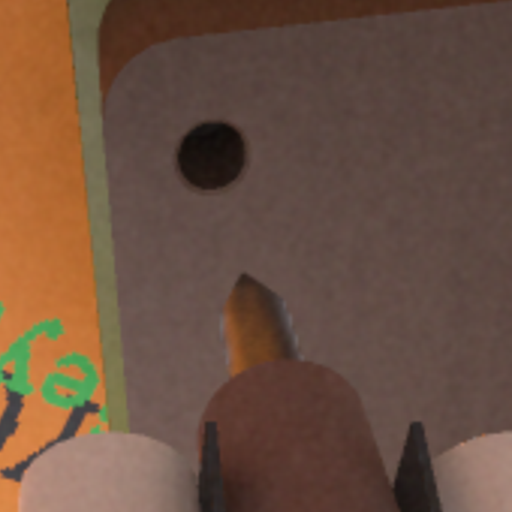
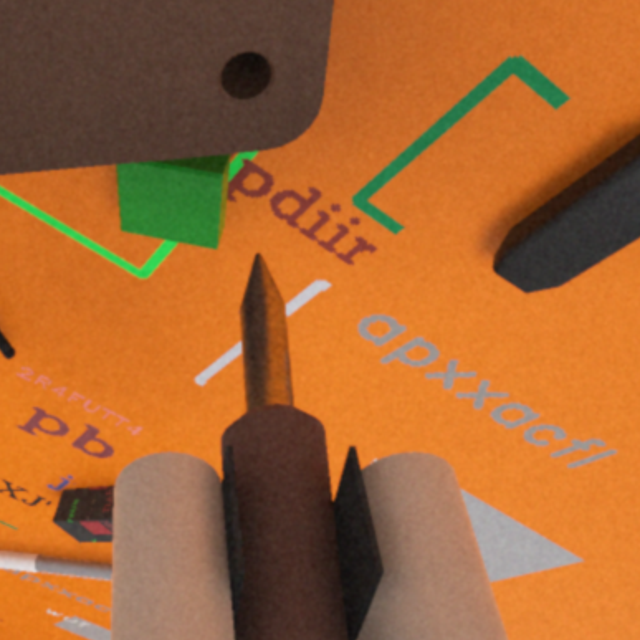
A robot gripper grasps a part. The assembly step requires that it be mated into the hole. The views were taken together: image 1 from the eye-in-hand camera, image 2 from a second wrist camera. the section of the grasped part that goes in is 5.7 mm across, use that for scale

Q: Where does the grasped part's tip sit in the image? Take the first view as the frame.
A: (244, 277)
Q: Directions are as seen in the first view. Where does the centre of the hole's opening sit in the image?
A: (212, 157)
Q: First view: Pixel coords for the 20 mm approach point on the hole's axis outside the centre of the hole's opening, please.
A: (230, 234)
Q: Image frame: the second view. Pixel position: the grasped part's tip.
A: (258, 255)
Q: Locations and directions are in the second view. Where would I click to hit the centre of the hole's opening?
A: (246, 78)
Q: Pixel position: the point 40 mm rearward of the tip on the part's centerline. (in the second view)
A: (280, 545)
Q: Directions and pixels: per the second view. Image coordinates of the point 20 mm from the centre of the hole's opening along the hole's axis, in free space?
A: (254, 185)
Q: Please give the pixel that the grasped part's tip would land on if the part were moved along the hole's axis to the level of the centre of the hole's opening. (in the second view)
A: (245, 83)
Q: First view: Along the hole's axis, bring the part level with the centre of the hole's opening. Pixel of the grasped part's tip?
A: (213, 151)
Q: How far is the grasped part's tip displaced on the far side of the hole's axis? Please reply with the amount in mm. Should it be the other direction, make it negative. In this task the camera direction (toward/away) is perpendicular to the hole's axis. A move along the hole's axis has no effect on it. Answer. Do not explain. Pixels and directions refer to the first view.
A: -0.7
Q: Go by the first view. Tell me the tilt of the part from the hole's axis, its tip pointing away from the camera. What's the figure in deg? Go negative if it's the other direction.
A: 0
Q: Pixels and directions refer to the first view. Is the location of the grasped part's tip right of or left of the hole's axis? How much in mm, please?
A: Right, 0.3 mm
